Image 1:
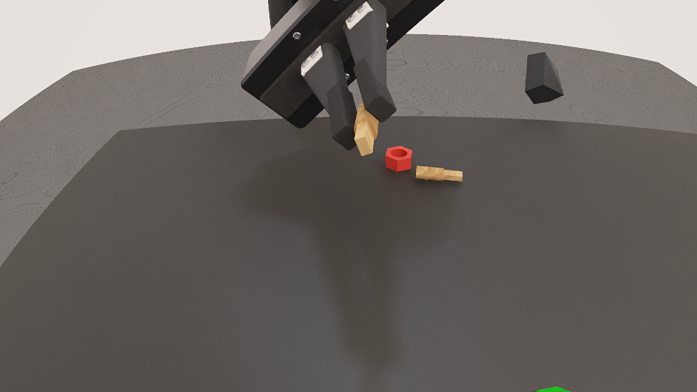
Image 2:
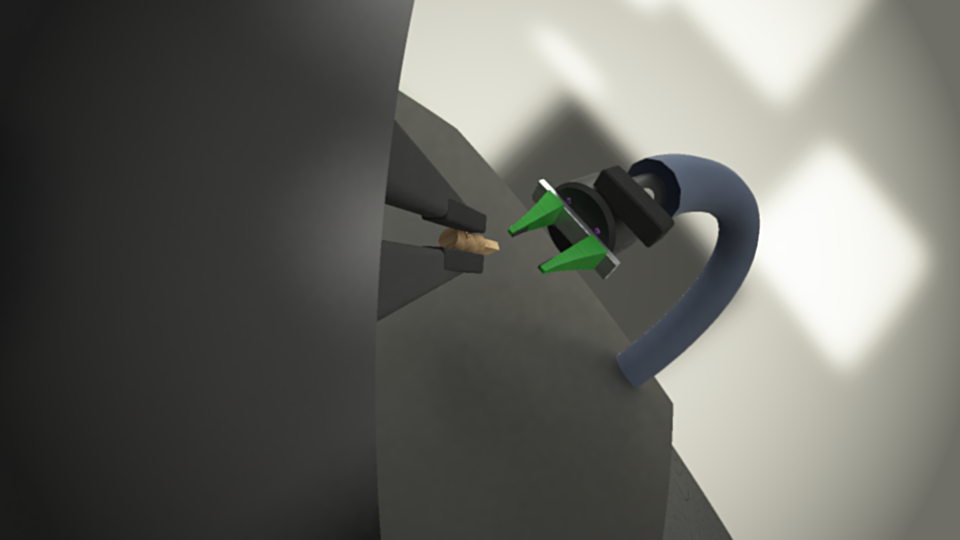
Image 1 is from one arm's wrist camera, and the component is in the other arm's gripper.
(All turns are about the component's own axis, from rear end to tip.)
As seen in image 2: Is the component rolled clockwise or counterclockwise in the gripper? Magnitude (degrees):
22.8° counterclockwise

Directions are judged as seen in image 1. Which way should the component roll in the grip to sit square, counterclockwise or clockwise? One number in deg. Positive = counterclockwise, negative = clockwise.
22.8
